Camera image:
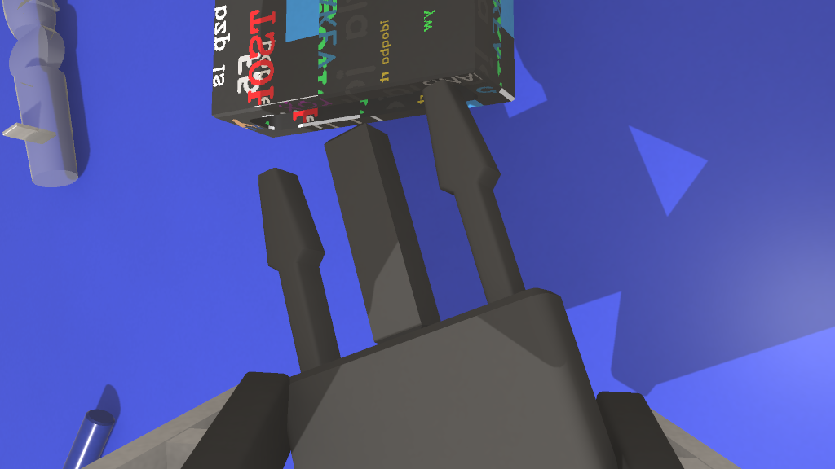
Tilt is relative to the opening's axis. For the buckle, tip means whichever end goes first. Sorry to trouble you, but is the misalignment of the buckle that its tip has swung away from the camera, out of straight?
Yes
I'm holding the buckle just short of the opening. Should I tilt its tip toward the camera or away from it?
Toward the camera.
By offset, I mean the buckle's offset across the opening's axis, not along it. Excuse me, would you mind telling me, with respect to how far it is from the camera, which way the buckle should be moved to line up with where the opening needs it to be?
Farther from the camera
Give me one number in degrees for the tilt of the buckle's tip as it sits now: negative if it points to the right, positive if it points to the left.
+14°
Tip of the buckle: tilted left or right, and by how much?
Left by 14°
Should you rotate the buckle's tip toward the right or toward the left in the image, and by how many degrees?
Toward the right, 14°
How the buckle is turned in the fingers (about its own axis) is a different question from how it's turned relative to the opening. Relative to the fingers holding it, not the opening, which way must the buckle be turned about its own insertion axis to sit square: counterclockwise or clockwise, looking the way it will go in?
Clockwise
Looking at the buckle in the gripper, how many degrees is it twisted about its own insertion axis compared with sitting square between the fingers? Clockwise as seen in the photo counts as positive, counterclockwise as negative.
-27°
